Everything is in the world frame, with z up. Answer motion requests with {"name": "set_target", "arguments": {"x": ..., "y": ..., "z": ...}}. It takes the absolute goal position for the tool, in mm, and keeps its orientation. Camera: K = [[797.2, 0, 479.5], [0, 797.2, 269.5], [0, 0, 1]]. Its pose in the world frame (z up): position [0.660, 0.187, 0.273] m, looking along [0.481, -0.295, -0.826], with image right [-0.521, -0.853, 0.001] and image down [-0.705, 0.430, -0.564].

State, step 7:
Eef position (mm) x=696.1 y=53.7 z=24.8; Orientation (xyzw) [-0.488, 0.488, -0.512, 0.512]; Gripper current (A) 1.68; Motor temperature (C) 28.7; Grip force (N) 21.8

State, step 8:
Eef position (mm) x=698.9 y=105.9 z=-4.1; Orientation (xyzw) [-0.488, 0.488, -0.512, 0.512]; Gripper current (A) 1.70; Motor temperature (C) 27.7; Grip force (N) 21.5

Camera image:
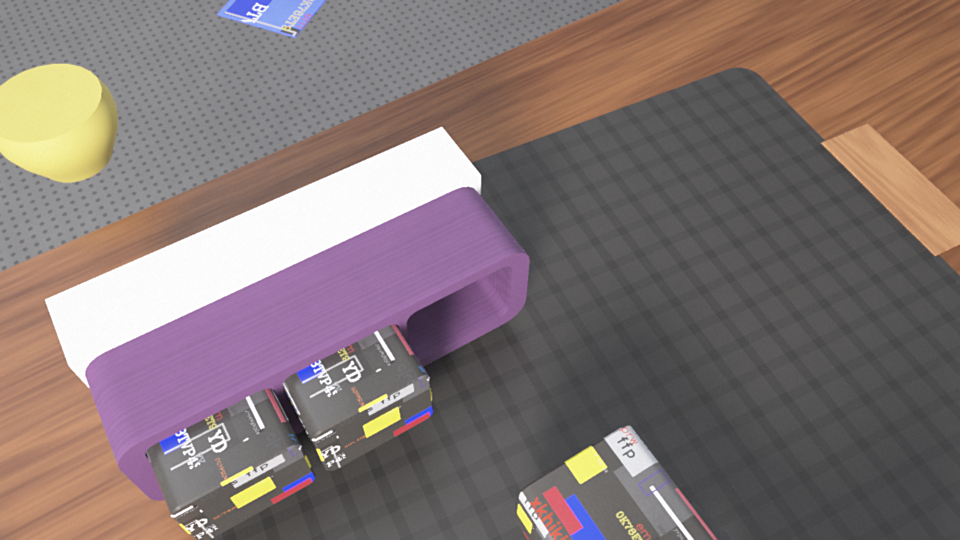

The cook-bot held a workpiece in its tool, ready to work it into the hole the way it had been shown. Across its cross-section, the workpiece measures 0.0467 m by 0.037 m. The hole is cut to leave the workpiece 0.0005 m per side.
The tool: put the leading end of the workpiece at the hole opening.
{"name": "set_target", "arguments": {"x": 776.6, "y": 105.8, "z": -4.1}}

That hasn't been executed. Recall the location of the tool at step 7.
x=696.1 y=53.7 z=24.8

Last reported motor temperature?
27.7 C

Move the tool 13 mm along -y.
{"name": "set_target", "arguments": {"x": 698.9, "y": 92.9, "z": -4.1}}
